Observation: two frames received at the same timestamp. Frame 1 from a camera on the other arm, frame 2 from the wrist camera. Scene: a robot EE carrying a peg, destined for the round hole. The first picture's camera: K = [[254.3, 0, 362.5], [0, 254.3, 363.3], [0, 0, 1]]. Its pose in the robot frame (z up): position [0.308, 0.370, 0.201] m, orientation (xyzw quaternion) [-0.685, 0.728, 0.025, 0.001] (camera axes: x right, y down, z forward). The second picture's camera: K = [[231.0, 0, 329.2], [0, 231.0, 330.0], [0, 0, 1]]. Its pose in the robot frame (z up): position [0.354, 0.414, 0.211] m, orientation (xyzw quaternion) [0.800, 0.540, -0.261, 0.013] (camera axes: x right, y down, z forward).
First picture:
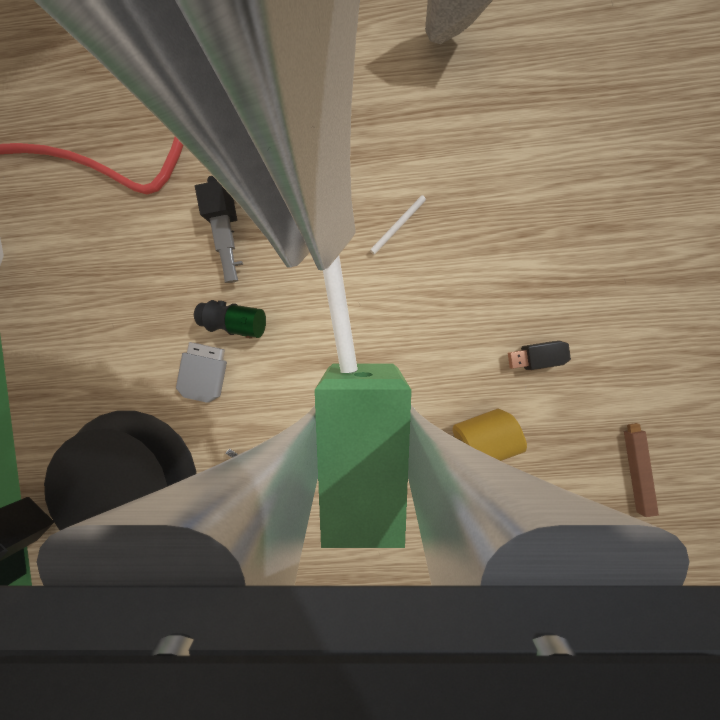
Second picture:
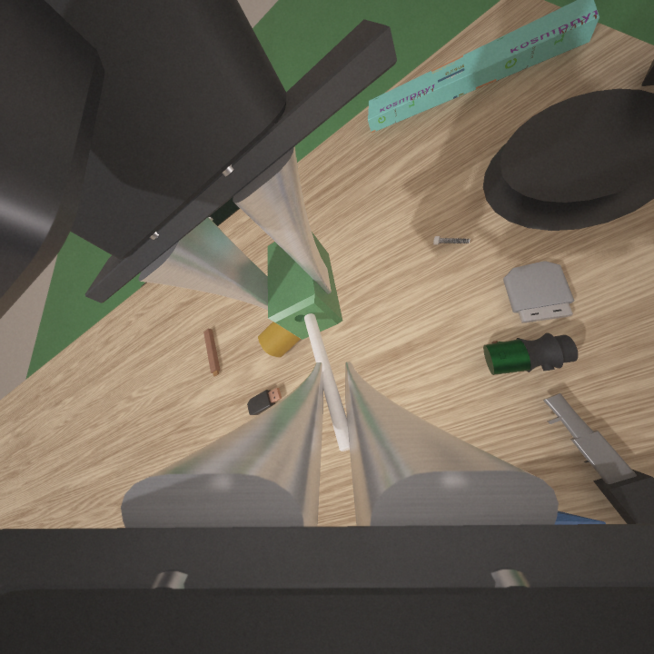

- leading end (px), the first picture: (349, 372)
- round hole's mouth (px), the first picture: (363, 374)
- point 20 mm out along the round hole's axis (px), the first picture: (363, 304)
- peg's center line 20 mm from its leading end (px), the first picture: (337, 303)
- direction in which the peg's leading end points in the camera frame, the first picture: [0.15, 0.96, 0.22]
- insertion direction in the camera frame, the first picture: [0.00, 0.98, 0.21]
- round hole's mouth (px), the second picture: (300, 318)
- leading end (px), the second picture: (309, 316)
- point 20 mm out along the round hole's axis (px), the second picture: (304, 358)
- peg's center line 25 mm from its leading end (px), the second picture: (323, 363)
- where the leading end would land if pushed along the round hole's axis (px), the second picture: (309, 315)
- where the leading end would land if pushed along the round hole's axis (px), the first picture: (349, 373)
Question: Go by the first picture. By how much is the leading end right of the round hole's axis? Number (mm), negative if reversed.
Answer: -4.1
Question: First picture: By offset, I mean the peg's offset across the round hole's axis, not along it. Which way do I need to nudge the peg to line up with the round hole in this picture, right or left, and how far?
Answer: Right, 4.1 mm
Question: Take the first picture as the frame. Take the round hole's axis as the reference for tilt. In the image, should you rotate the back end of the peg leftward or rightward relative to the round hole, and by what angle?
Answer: Rightward, 9°
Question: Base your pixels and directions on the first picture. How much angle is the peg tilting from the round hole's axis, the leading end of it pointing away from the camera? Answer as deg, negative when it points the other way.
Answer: 1
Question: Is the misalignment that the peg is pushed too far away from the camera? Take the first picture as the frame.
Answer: Yes
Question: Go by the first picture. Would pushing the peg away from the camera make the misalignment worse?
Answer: Yes
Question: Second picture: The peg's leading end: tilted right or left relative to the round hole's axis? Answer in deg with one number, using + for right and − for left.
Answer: -7
